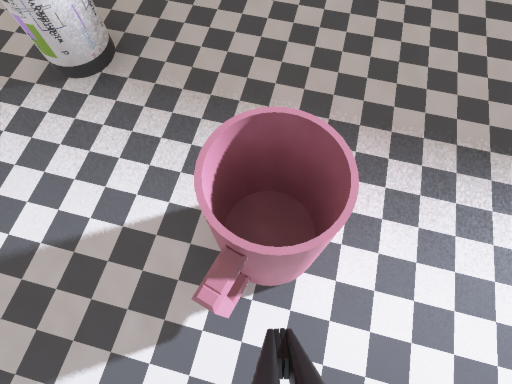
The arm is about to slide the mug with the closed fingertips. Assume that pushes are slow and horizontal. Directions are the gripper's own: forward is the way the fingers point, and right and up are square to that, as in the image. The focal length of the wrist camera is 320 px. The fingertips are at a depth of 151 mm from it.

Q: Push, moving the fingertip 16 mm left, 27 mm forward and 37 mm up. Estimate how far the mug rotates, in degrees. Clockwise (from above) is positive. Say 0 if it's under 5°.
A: 11

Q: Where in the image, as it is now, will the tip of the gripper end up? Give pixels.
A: [245, 243]

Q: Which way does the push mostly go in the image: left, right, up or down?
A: up

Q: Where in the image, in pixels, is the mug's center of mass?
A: [266, 223]
